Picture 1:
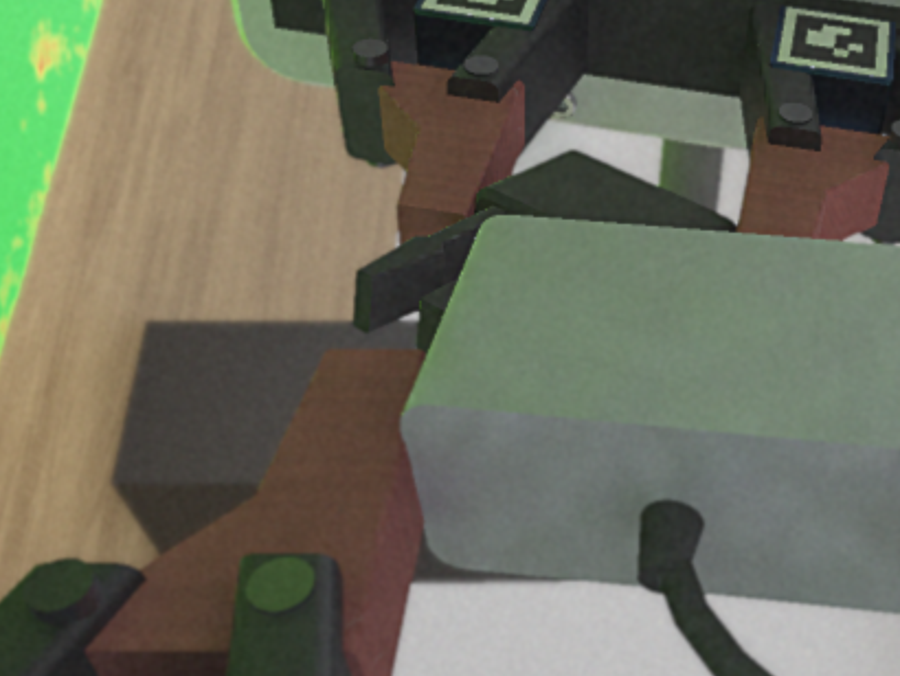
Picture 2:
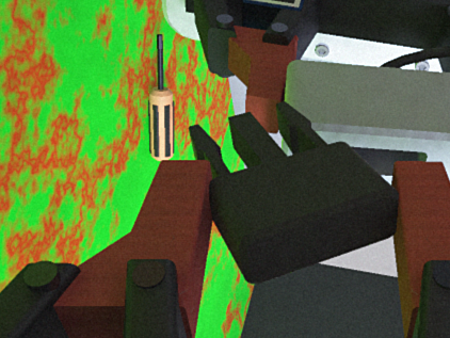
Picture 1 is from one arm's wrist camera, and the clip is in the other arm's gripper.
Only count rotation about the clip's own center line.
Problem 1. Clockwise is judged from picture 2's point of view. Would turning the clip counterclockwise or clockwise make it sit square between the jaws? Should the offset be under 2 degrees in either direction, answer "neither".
Clockwise
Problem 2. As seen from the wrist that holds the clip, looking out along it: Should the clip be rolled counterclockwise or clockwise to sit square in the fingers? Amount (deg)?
Clockwise, 5 degrees
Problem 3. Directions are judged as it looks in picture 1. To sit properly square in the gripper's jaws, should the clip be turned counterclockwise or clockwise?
Counterclockwise
